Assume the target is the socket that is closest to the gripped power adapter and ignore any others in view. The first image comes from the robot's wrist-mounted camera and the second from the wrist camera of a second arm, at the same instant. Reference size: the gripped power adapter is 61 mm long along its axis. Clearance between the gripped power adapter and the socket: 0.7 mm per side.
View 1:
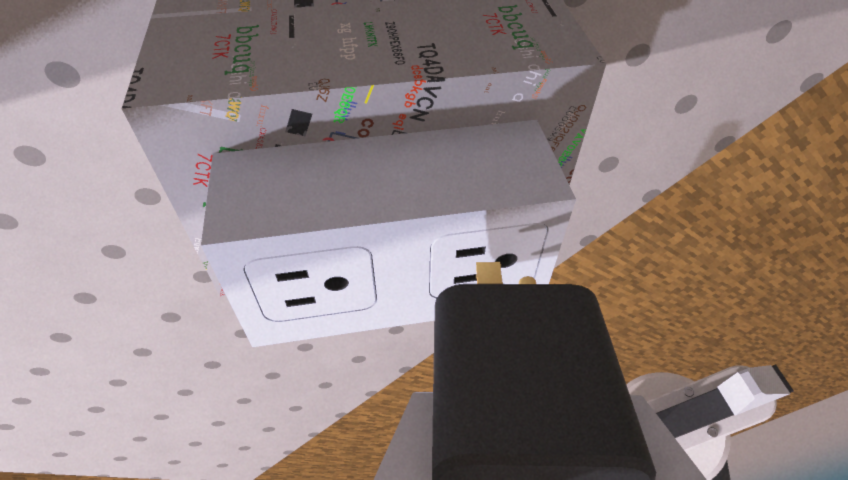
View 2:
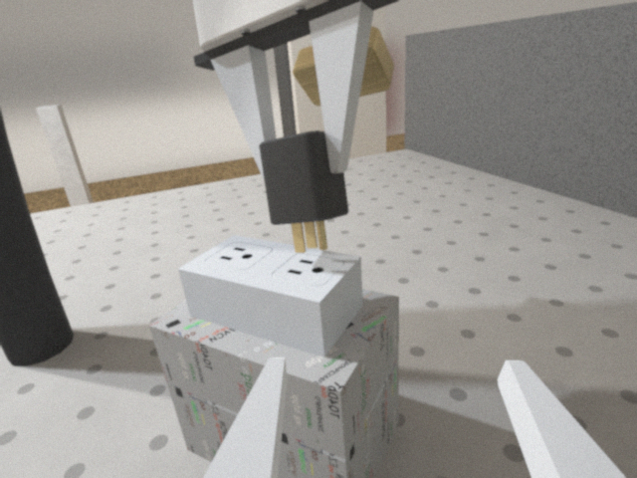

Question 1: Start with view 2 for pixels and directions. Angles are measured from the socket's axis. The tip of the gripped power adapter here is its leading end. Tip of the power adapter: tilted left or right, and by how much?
Right by 2°
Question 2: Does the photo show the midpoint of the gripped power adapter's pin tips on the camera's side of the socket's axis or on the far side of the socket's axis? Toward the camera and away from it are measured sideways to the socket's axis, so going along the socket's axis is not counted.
Far side
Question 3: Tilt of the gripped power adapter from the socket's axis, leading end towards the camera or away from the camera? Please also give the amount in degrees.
Towards, 17 degrees
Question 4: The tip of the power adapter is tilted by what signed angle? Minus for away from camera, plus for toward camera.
+17°
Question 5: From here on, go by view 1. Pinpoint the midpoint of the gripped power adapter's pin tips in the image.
(505, 281)
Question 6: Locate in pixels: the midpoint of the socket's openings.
(486, 263)
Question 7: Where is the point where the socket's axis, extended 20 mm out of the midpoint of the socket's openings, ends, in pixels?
(504, 323)
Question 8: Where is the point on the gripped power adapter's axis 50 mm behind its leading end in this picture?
(529, 451)
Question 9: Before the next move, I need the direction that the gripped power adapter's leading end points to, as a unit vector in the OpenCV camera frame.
[0.03, -0.60, 0.80]
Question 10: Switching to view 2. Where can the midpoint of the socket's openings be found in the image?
(308, 268)
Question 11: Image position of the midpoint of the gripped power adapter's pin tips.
(314, 250)
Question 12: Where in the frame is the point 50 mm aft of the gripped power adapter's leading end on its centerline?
(301, 158)
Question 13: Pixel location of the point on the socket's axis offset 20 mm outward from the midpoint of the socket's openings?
(305, 235)
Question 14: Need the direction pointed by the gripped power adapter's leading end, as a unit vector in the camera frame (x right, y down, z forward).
[0.13, 0.98, 0.12]
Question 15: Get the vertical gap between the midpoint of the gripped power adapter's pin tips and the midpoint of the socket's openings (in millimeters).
9.7 mm
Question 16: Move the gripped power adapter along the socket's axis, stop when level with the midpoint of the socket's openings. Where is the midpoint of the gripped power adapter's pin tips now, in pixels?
(315, 265)
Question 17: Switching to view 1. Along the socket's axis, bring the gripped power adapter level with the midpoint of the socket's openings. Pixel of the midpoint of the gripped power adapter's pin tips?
(496, 253)
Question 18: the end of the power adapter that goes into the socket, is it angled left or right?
right
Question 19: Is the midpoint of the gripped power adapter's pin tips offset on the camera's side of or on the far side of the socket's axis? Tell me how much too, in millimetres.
Camera's side, 3.3 mm
